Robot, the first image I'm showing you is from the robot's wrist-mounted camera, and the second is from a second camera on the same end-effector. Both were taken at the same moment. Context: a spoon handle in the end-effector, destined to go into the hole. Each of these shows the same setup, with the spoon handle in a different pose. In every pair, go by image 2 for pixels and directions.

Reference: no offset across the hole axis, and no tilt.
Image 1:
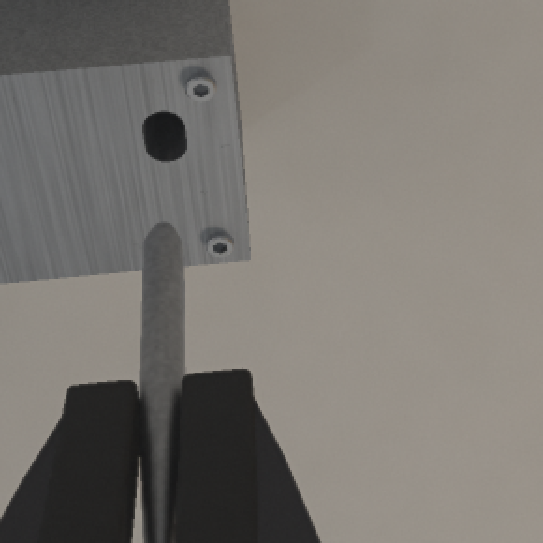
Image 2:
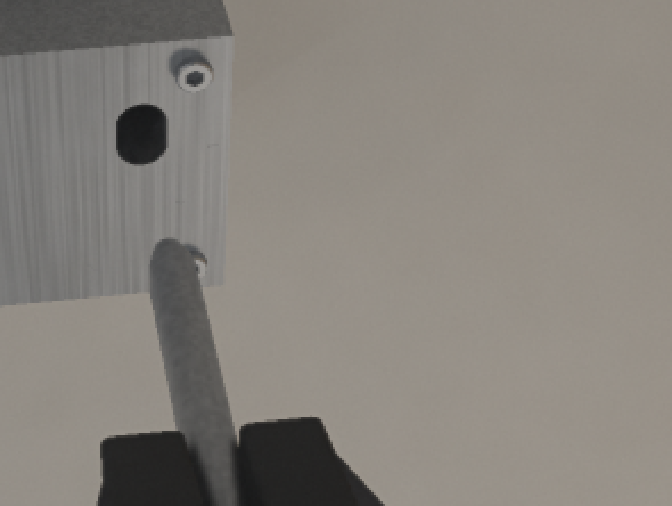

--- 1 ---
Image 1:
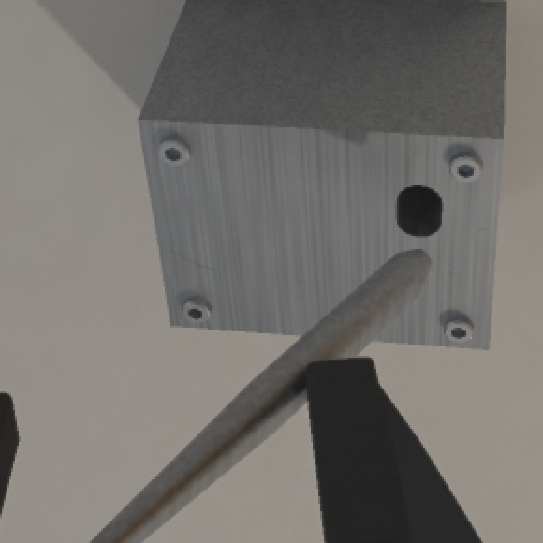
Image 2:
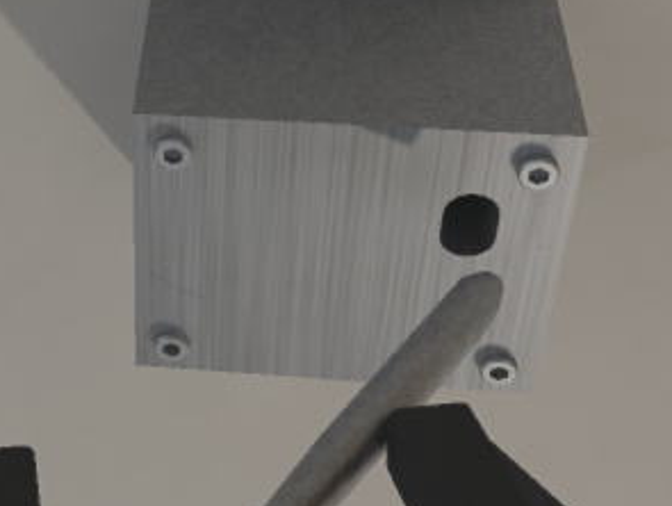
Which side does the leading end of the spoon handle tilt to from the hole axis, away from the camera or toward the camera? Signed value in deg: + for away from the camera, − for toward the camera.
10

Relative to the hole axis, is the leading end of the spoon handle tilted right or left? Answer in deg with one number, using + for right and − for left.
31
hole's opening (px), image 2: (469, 225)

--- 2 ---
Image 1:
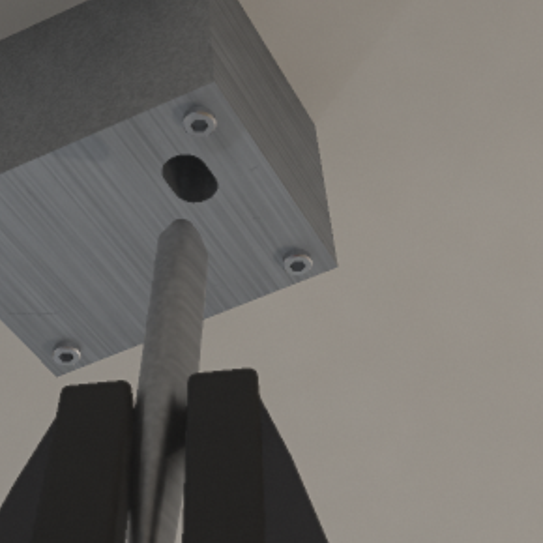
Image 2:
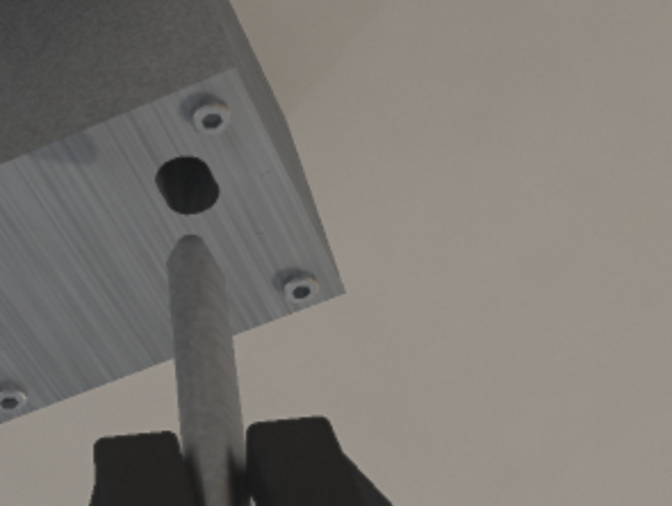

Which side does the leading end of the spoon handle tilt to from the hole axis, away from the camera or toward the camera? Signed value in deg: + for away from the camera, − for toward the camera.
2

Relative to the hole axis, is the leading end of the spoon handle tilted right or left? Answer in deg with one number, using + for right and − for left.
6
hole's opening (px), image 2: (187, 185)

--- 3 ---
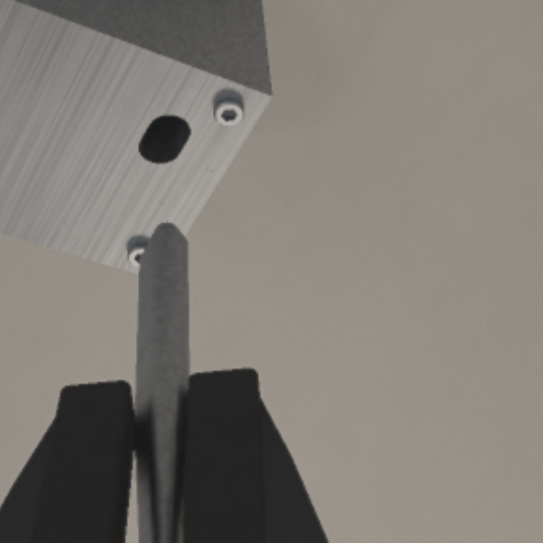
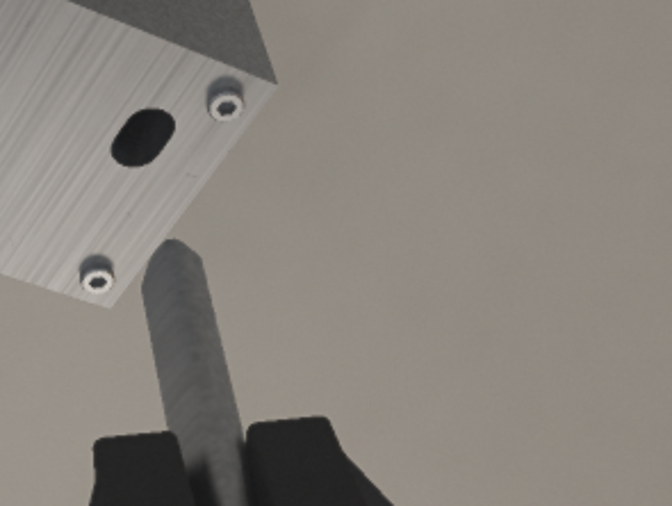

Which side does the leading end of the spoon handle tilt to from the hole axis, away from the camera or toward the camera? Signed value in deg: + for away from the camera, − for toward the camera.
0

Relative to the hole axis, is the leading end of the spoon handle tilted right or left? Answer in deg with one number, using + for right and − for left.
0
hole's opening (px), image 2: (142, 138)

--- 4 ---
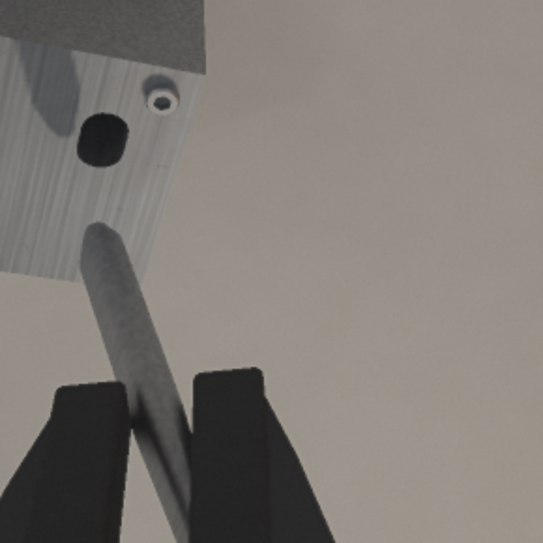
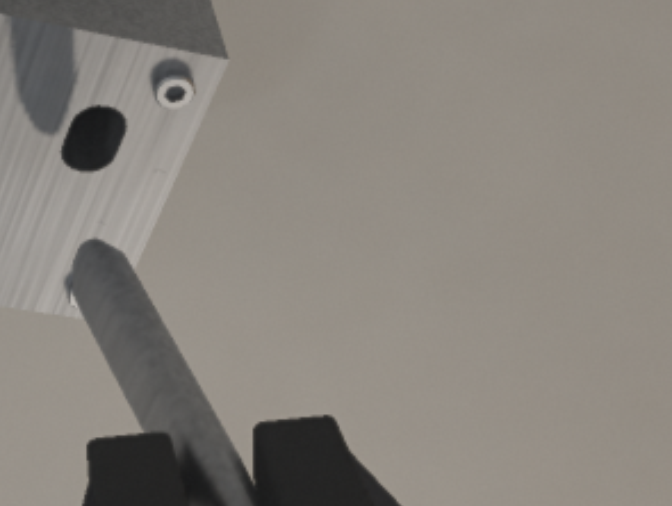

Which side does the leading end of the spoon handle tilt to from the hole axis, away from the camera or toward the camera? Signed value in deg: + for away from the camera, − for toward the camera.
-6

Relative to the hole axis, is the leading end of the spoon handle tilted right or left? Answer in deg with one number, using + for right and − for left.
-15
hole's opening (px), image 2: (93, 139)
